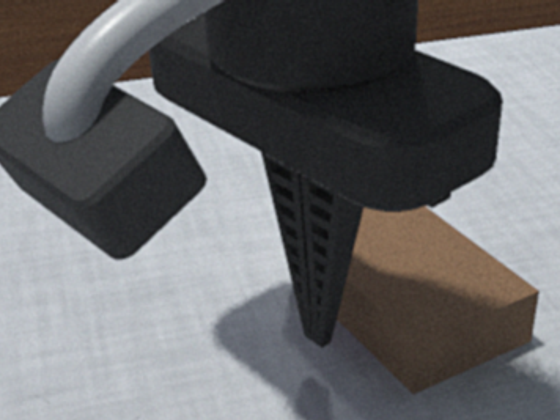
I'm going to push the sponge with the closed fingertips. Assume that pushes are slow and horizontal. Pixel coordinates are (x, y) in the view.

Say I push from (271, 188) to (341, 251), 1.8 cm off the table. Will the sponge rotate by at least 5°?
Yes.
